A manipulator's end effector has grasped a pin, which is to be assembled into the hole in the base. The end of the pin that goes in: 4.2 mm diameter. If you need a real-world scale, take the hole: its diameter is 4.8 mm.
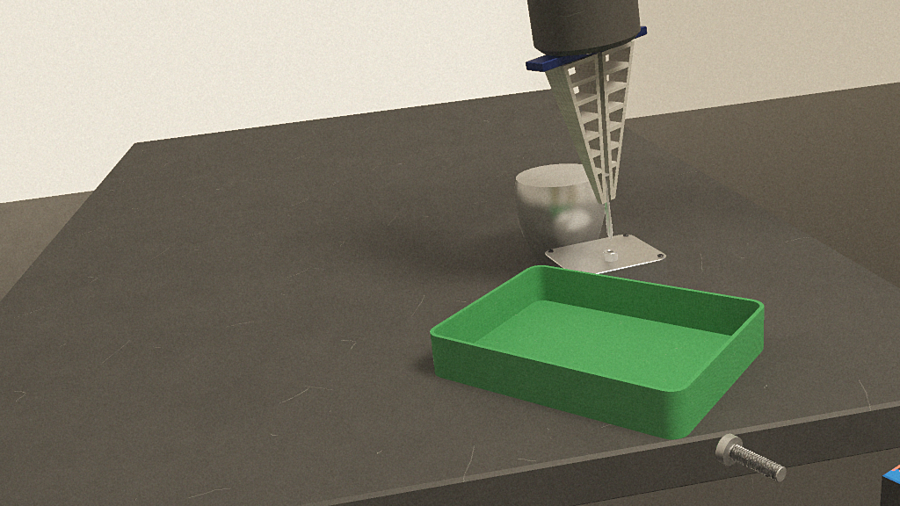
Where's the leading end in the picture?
(611, 240)

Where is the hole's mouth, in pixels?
(610, 251)

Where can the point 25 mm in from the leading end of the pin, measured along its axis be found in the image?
(607, 209)

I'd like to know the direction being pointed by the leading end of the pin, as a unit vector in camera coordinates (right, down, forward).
[0.18, 0.90, 0.40]

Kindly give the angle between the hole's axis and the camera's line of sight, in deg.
69.5 deg

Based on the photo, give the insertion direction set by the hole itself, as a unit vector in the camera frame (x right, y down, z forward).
[0.10, 0.94, 0.34]

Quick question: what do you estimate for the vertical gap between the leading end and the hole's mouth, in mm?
6.8 mm

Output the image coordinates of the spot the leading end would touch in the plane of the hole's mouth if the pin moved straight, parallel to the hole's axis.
(611, 249)

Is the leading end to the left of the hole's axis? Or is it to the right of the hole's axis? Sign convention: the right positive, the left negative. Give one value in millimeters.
0.7

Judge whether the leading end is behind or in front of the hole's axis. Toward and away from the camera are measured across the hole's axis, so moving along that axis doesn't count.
behind

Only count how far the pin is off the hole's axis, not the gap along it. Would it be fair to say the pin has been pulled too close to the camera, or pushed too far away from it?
pushed

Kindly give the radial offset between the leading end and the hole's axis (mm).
4.2 mm

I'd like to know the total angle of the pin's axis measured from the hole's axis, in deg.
5.9 deg
